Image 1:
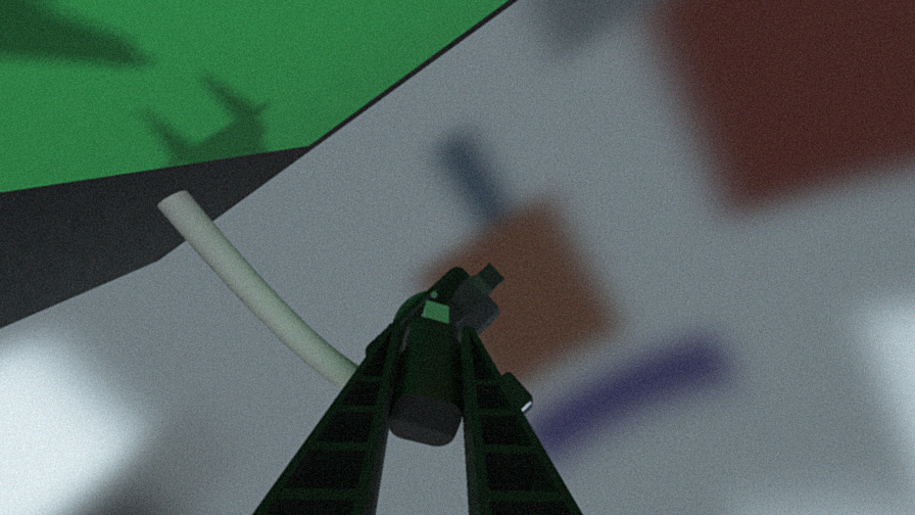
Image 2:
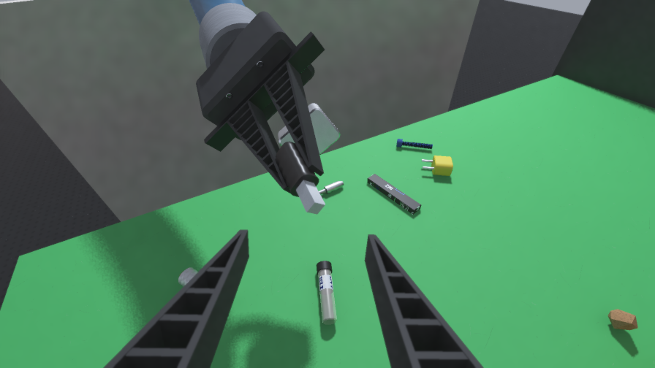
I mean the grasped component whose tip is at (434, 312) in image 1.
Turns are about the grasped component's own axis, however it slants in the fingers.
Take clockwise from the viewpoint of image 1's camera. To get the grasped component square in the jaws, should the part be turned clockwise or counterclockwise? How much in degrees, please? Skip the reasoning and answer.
Counterclockwise, 14°
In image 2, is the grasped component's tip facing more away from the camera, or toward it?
Toward
